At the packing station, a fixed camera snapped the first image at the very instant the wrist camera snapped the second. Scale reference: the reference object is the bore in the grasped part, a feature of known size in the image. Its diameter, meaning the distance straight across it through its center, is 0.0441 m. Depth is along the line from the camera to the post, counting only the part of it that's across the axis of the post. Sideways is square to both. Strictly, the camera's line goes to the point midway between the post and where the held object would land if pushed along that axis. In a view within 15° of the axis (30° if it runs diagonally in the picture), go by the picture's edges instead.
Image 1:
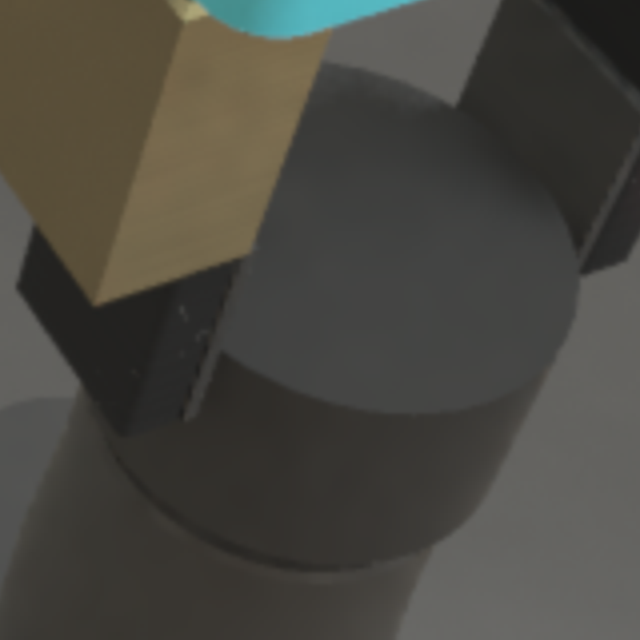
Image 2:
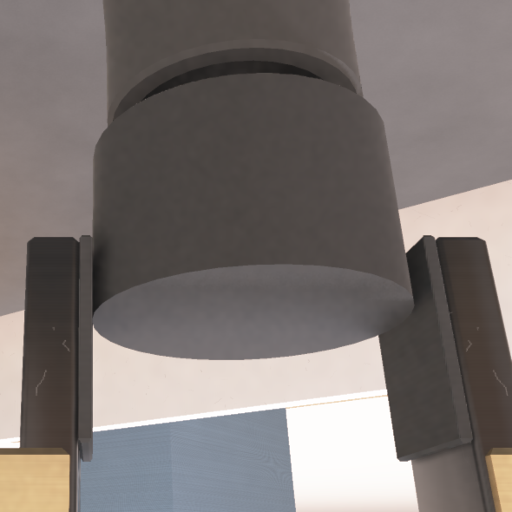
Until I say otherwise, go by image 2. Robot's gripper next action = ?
It's lined up and straight, so slide it straight on.
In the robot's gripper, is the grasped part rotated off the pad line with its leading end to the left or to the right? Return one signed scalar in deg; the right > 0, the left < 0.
0
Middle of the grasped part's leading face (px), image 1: (285,381)
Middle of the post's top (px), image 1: (272,414)
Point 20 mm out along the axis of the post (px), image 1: (313,312)
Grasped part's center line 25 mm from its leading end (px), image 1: (338,248)
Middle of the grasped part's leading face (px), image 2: (234,158)
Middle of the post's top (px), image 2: (231,124)
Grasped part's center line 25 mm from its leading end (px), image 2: (245,297)
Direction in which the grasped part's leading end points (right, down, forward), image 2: [0.01, -0.93, 0.38]
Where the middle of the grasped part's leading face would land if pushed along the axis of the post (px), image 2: (231,124)
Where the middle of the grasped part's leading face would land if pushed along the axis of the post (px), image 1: (272,414)
